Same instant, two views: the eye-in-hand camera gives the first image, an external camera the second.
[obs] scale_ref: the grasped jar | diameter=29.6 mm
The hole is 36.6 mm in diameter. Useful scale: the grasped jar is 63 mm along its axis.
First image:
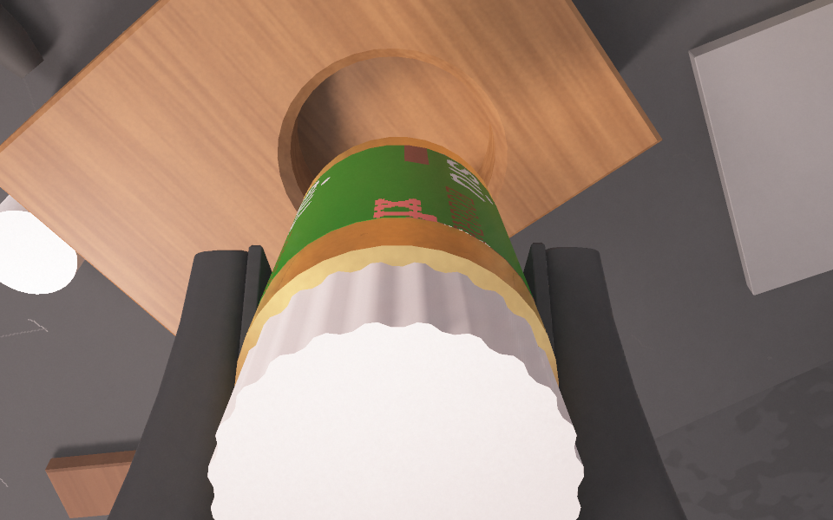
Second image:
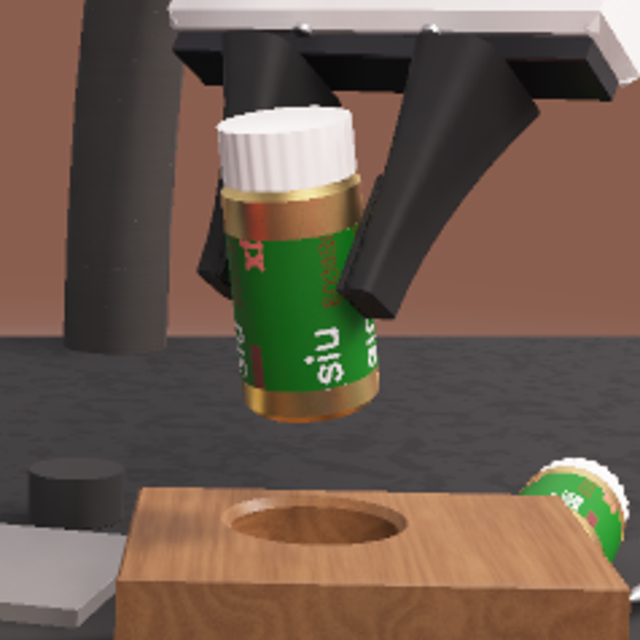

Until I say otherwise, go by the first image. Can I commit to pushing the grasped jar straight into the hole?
No. Tilt the grasped jar's back end 12° away from the viewer, pivoting on its leading end. Then guide it straight in.

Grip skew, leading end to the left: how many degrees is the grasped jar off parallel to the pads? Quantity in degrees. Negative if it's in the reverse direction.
1

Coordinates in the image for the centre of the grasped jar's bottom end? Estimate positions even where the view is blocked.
(398, 232)

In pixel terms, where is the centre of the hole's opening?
(392, 161)

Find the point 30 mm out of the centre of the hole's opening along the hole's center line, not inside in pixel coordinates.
(389, 249)

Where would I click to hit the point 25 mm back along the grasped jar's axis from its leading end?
(398, 298)

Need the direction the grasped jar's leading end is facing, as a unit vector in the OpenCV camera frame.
[-0.02, -0.34, 0.94]

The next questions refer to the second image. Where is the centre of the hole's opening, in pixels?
(314, 519)

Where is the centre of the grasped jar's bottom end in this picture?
(312, 400)

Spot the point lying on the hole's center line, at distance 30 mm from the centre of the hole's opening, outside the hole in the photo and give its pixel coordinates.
(319, 383)

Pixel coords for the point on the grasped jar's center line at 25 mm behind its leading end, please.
(301, 291)

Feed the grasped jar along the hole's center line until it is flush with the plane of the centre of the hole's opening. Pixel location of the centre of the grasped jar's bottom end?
(308, 518)

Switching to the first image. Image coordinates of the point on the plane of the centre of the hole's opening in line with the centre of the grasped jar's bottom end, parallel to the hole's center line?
(399, 159)

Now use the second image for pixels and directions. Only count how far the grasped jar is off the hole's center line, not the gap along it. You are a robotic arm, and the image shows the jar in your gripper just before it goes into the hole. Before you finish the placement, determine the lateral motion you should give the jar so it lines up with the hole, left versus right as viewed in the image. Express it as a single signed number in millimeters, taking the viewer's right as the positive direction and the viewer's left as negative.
+1.3 mm

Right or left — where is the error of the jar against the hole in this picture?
Left
